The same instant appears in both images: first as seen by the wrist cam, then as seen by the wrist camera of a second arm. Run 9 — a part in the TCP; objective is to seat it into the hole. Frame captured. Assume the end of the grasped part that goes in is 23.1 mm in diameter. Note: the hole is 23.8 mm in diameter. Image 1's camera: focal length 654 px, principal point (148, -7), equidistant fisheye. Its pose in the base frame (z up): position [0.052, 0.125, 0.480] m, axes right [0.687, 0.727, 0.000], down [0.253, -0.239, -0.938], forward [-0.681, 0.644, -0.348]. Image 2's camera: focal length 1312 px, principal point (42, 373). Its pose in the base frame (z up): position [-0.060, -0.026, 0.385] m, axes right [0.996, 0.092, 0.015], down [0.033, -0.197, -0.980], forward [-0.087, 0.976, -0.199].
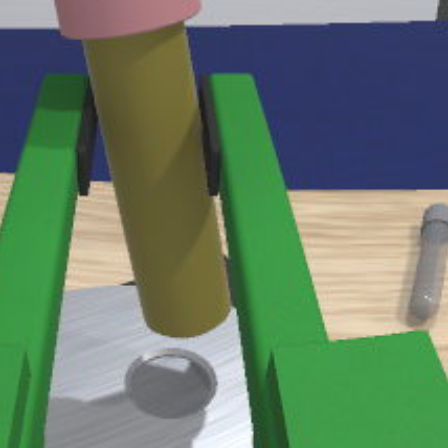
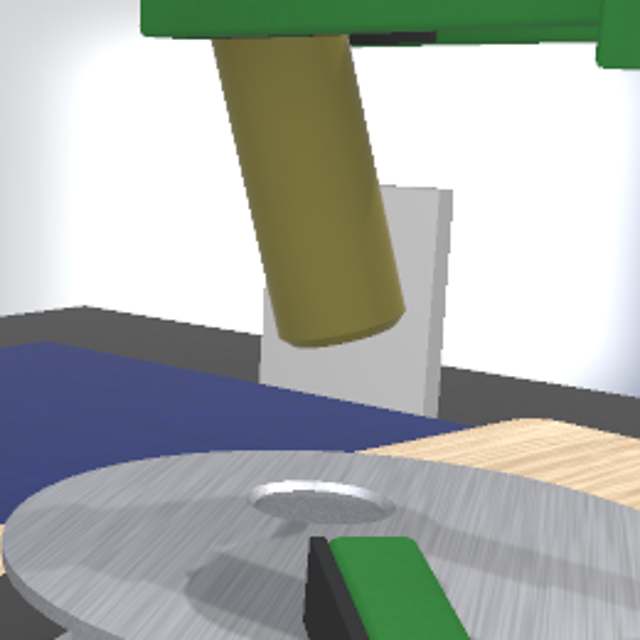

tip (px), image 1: (188, 315)
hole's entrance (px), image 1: (170, 381)
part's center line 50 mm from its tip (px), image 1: (155, 148)
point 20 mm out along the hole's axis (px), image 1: (172, 341)
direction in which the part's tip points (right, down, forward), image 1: [0.18, 0.97, 0.15]
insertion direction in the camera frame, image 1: [0.00, 0.94, 0.35]
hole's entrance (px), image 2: (319, 501)
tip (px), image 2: (343, 333)
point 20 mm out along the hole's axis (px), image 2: (326, 396)
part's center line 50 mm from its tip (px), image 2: (283, 60)
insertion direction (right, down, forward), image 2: [-0.02, 0.98, 0.20]
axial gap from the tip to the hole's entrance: 31.2 mm
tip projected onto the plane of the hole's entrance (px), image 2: (333, 498)
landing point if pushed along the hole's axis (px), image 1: (184, 382)
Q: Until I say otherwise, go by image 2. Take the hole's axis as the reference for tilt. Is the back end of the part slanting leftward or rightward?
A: It slants leftward.
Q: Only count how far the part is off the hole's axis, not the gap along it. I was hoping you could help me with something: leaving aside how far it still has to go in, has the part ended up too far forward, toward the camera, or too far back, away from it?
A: back
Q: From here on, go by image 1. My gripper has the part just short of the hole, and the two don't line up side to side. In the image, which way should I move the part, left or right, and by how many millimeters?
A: Left, 4.0 mm
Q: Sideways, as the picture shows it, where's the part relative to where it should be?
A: Too far right
